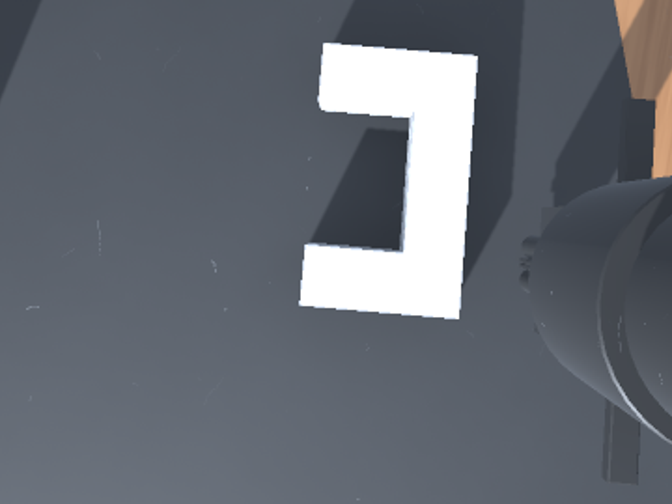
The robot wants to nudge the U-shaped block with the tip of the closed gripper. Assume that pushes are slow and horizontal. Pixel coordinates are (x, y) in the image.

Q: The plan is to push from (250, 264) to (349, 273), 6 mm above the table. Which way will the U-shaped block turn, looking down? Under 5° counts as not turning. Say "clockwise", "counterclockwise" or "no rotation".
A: counterclockwise
